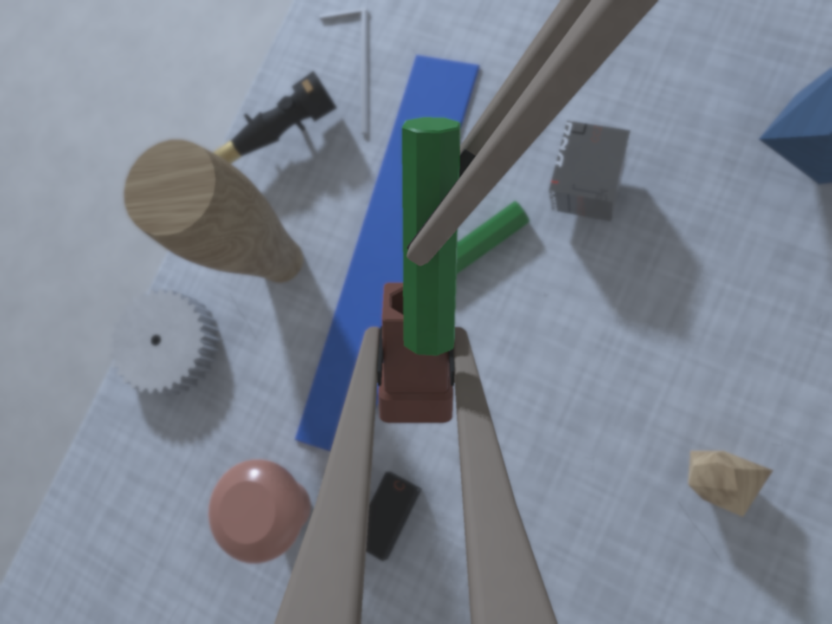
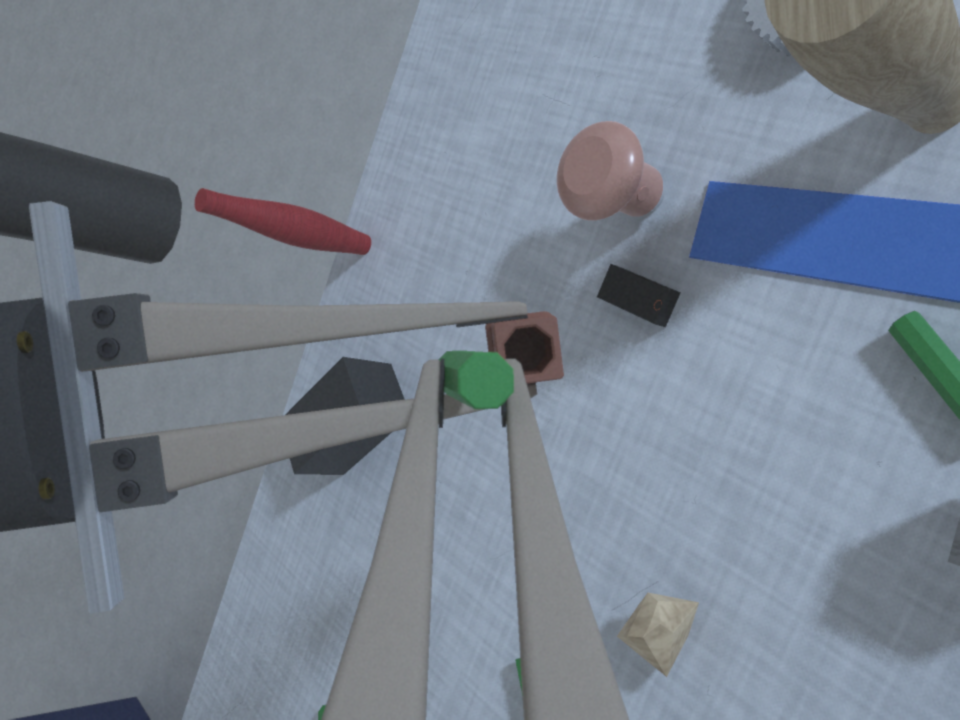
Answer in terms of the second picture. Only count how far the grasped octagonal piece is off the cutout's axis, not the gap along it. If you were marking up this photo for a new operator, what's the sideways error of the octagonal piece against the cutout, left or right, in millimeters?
Left, 17.7 mm
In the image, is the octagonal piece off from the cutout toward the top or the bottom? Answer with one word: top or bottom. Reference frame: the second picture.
bottom
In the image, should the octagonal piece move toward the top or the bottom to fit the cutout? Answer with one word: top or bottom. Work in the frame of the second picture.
top
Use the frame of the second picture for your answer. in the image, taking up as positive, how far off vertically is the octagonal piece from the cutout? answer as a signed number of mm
-5.2 mm
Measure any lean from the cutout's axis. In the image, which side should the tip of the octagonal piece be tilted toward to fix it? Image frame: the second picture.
Right
